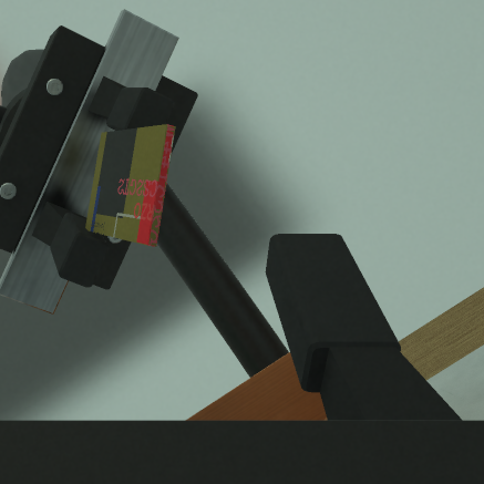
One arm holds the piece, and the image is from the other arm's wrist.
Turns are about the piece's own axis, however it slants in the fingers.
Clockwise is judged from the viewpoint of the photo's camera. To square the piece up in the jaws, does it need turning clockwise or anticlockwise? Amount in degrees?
11° clockwise

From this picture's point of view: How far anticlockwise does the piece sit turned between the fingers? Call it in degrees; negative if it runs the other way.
+11
